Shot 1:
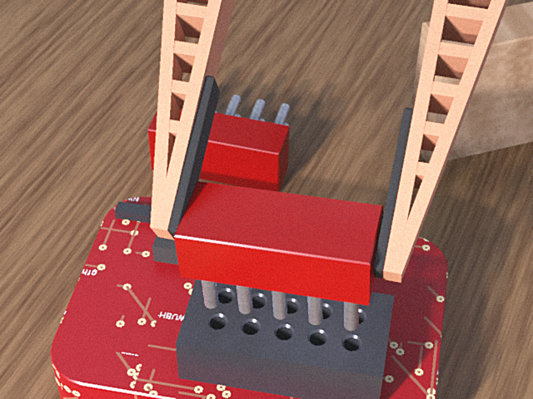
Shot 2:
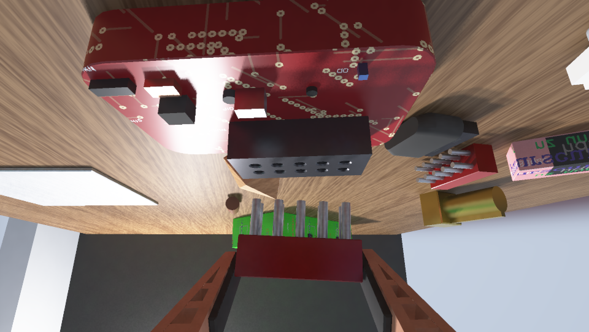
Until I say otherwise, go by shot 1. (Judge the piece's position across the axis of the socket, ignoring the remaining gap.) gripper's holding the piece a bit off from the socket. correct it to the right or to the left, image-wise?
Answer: to the right
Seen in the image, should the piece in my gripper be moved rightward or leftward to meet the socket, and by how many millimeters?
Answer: Rightward, 0.8 mm
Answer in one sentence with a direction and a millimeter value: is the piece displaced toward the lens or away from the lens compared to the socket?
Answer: It is displaced 4.4 mm toward the lens.
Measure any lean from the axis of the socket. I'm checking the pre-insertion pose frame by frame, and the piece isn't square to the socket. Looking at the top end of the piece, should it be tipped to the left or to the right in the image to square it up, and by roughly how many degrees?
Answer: To the right, about 3°
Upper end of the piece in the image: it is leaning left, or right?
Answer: left
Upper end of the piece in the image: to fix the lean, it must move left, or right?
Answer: right
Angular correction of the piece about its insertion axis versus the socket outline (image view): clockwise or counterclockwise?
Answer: counterclockwise
